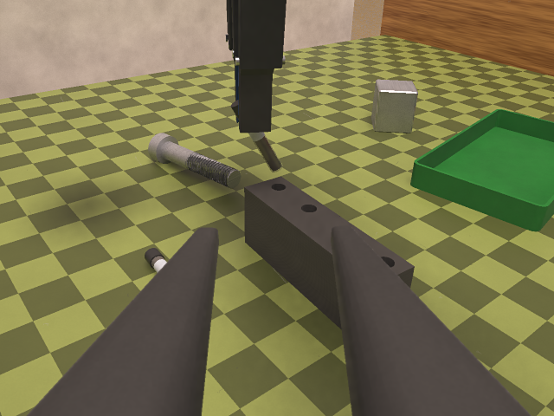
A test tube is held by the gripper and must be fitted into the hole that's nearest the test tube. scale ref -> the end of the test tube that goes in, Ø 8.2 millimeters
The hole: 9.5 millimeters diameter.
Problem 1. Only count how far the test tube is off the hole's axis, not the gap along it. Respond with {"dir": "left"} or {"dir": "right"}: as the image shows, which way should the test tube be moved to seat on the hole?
{"dir": "right"}
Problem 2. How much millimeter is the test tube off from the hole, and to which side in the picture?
1.1 mm to the left
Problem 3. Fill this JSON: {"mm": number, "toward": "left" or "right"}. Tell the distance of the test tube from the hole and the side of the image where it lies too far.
{"mm": 1.1, "toward": "left"}
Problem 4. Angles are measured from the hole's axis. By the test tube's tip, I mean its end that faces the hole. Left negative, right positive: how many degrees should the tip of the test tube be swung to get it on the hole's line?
-29°
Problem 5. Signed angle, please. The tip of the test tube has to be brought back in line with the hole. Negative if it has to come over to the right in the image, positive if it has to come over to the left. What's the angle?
29°
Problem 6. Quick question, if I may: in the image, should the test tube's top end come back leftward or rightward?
It should come back 29° rightward.
